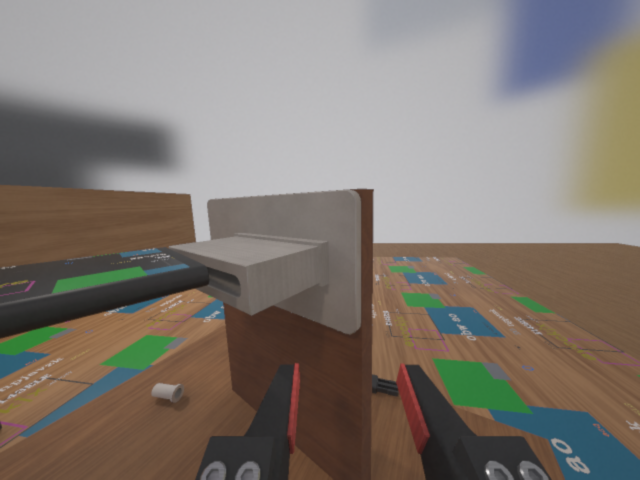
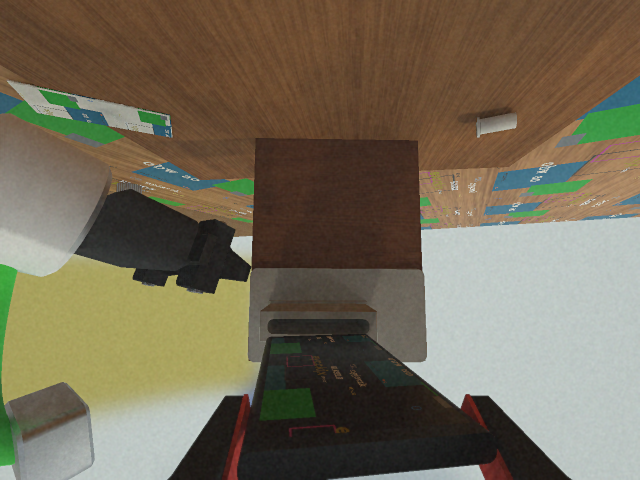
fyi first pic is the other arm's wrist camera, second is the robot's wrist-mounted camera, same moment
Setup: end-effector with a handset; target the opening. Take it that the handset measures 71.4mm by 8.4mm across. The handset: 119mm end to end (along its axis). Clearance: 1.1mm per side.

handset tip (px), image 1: [182, 262]
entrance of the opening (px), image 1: [201, 274]
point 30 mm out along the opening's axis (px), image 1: [128, 292]
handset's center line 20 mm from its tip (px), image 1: [130, 271]
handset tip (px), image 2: [318, 341]
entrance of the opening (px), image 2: [318, 326]
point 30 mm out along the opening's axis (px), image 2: [319, 336]
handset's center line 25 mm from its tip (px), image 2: [324, 352]
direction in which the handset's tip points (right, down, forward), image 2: [-0.13, 0.10, 0.99]
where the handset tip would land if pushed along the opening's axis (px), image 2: [318, 338]
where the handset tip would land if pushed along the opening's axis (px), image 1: [199, 258]

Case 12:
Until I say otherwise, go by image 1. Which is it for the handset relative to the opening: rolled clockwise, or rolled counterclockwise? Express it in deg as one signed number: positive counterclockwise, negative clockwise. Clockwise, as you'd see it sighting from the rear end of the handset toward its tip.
0

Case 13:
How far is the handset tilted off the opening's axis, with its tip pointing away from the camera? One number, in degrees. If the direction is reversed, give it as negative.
-6

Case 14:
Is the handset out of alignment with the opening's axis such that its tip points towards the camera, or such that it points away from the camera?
towards

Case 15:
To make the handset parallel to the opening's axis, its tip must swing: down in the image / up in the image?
up
